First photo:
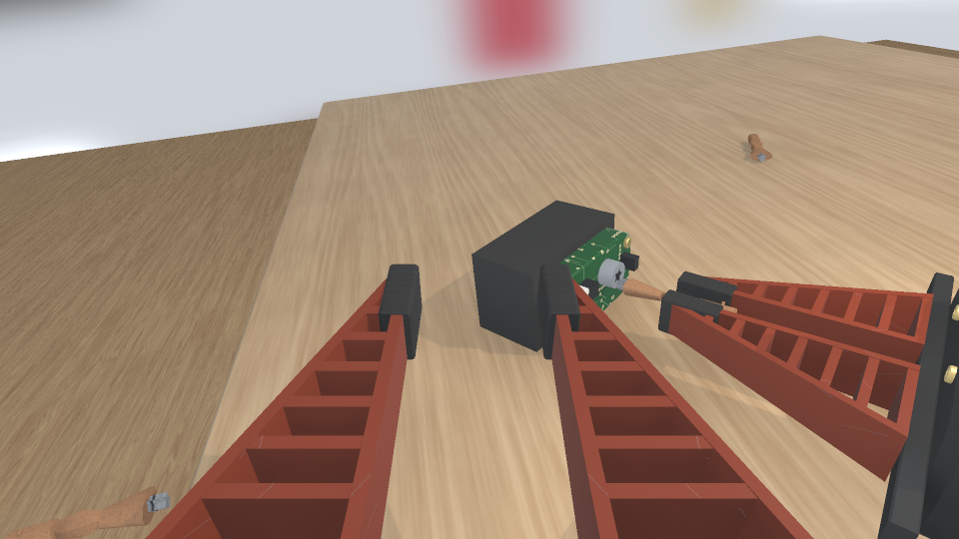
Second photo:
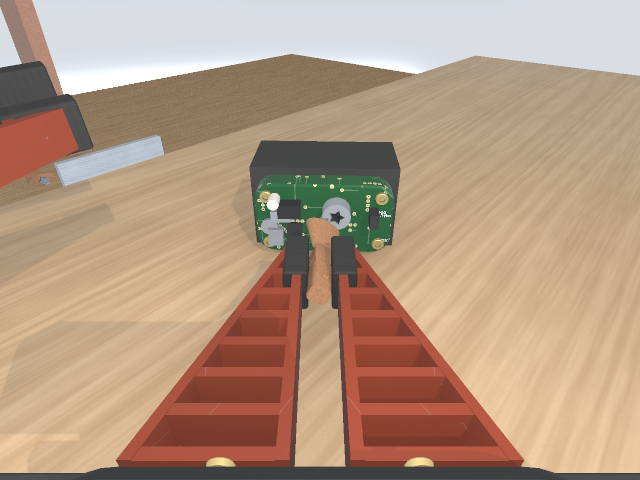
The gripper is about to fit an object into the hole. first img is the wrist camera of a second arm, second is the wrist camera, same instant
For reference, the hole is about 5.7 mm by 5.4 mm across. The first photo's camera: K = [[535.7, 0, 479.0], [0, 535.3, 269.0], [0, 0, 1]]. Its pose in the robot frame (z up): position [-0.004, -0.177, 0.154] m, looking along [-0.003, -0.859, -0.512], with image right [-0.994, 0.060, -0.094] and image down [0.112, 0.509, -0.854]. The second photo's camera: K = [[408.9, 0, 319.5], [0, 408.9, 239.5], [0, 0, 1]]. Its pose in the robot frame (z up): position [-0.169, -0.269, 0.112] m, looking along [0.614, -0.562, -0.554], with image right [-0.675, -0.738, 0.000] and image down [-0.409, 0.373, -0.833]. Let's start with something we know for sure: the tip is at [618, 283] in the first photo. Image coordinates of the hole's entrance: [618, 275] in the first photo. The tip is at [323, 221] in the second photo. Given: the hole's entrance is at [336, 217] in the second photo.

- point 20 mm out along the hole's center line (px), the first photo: [661, 289]
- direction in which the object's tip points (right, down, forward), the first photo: [-0.75, -0.25, 0.62]
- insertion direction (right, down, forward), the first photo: [-0.75, -0.28, 0.60]
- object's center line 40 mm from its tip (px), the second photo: [319, 280]
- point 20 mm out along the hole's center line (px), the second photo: [336, 244]
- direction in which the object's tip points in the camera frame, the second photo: [0.04, -0.52, 0.85]
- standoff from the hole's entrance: 3 mm
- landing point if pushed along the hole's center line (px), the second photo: [323, 217]
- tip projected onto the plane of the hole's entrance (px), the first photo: [612, 281]
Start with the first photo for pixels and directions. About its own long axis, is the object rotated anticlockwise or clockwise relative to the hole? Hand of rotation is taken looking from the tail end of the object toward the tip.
clockwise
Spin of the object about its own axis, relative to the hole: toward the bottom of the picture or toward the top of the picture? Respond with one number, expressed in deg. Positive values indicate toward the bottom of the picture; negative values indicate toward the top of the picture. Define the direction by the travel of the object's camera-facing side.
-28.7
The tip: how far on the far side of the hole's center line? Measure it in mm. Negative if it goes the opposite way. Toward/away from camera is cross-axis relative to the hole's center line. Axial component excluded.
-4
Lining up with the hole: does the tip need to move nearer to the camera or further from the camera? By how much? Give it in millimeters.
further, 4 mm
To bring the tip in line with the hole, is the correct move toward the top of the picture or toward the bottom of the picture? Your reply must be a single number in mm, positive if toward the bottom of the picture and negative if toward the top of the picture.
-3
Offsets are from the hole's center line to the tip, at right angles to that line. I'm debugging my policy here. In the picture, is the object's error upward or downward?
Downward
